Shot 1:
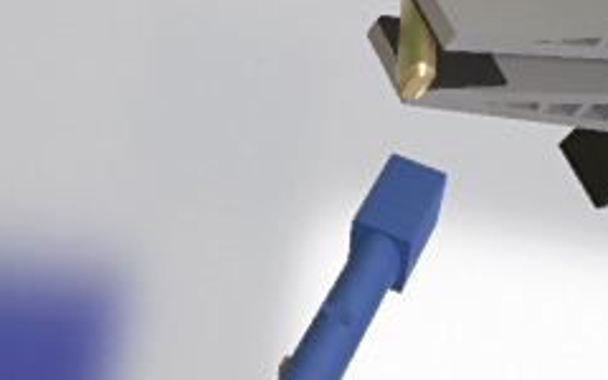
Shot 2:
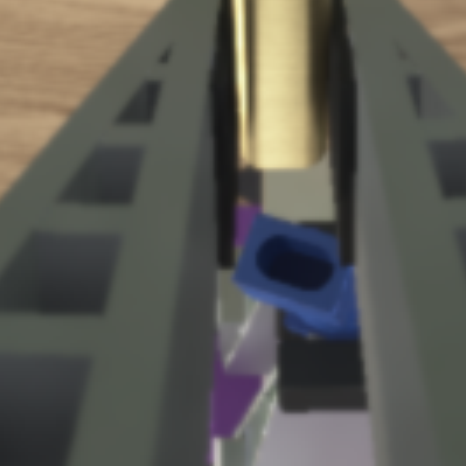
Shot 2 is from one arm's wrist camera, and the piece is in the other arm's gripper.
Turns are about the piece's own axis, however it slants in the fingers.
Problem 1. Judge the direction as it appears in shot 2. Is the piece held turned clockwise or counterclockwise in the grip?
Clockwise
